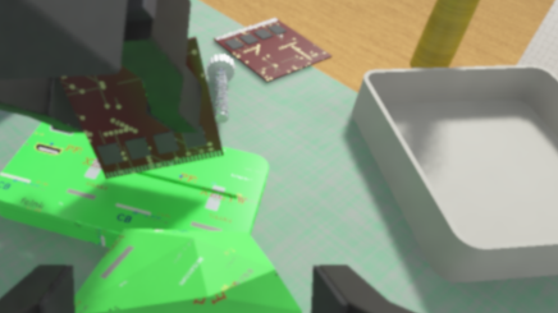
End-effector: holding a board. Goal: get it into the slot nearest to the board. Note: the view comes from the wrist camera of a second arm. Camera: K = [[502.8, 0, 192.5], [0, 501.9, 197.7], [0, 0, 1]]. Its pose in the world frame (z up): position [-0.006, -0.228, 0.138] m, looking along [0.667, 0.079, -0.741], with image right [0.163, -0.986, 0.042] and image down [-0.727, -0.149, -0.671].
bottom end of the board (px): (164, 167)
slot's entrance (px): (178, 182)
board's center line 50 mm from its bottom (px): (134, 82)
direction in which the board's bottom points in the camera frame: [0.22, 0.70, 0.68]
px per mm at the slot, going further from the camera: 1.4
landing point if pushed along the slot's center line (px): (164, 179)
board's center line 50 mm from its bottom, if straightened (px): (164, 84)
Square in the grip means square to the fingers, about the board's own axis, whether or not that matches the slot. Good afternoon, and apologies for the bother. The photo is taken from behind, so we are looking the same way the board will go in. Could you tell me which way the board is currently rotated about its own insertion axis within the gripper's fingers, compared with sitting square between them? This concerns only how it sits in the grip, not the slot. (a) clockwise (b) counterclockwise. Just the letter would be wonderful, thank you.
b
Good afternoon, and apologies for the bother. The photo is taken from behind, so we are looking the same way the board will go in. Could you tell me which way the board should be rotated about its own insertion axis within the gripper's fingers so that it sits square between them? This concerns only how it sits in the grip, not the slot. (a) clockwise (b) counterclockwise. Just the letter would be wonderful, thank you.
a
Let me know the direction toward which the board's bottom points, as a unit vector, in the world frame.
[-0.03, -0.27, -0.96]
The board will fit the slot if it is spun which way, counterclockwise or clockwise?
clockwise
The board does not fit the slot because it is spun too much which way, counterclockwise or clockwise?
counterclockwise
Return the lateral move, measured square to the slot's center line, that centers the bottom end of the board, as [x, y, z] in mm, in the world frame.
[-0.7, -7.4, 0.0]
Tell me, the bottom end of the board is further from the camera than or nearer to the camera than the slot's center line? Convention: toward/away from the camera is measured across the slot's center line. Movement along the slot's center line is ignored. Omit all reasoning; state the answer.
further
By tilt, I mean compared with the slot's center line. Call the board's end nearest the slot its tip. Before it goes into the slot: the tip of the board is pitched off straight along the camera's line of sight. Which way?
Toward the lens
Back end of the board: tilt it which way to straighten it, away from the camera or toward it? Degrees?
Toward the camera, 4°
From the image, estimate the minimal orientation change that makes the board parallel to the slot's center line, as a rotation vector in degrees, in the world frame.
[16, -1, 0]
